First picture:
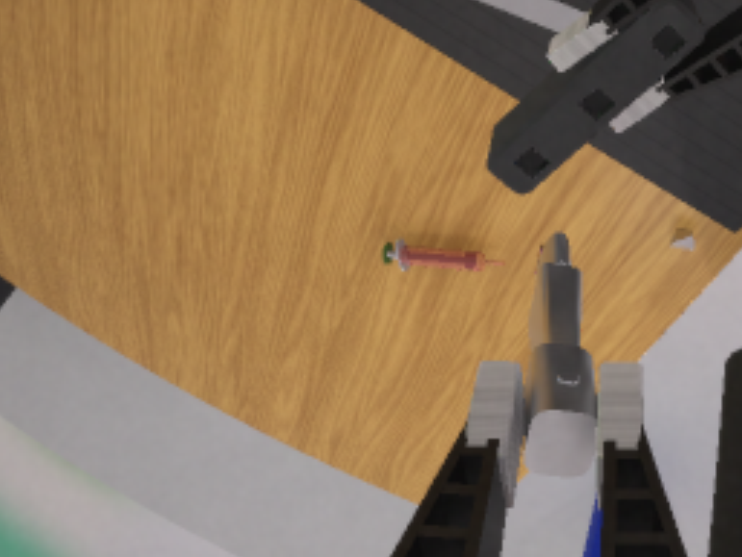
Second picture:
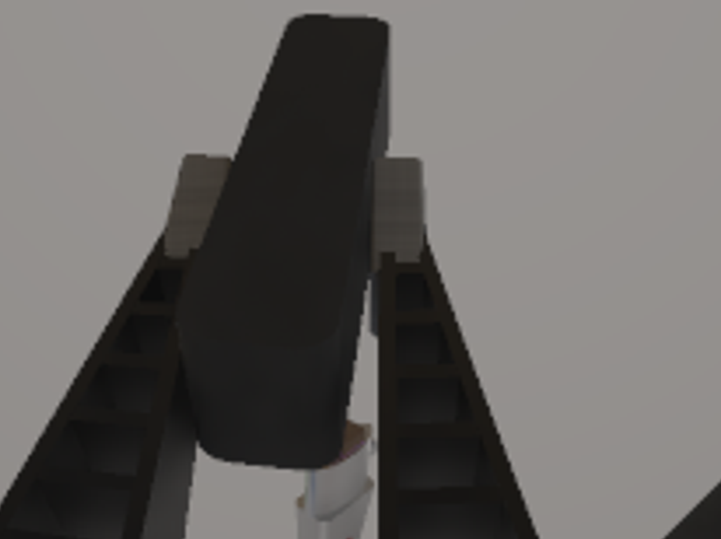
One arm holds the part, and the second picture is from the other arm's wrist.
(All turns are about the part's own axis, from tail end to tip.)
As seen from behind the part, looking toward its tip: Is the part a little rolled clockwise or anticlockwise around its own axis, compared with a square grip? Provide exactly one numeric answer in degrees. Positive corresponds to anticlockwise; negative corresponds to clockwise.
-13

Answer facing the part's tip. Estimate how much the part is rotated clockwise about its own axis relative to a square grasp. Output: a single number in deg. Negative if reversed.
-13

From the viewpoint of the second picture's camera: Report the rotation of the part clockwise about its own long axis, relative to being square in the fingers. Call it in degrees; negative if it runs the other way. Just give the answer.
-13

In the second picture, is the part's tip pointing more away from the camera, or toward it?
Toward

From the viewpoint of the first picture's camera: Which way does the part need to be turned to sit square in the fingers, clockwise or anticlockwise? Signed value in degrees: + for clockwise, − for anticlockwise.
-13
